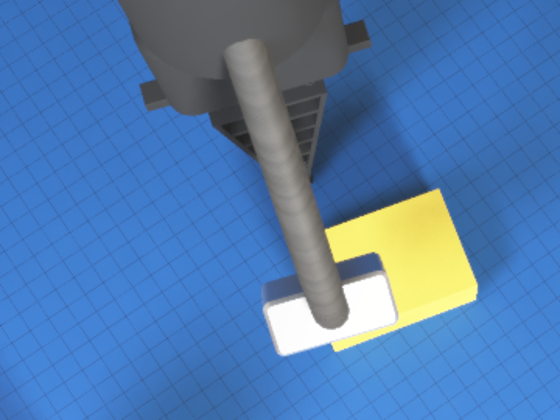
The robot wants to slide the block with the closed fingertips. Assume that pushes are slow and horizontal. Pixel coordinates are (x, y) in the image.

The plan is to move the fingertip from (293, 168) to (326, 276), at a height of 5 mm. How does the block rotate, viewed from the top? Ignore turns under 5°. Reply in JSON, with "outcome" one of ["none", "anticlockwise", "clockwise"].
{"outcome": "anticlockwise"}
